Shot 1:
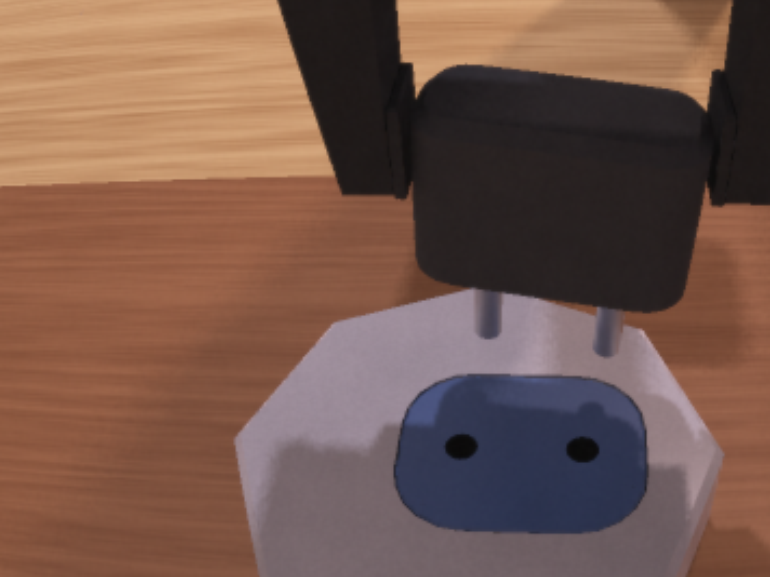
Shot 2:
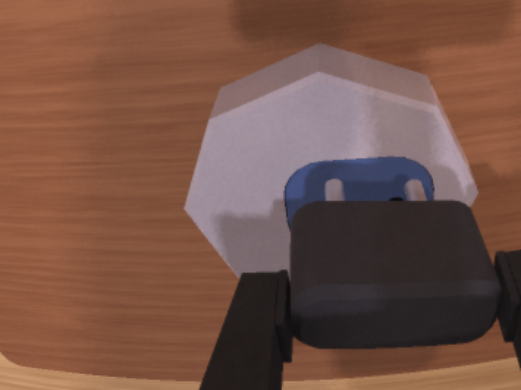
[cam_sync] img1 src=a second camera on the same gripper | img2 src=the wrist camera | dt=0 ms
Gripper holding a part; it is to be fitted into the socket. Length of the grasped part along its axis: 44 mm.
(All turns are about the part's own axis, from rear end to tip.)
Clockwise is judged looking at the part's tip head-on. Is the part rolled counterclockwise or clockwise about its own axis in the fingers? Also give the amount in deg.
8° counterclockwise

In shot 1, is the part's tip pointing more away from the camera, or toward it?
Away

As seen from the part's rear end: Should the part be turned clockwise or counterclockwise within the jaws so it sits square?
Counterclockwise
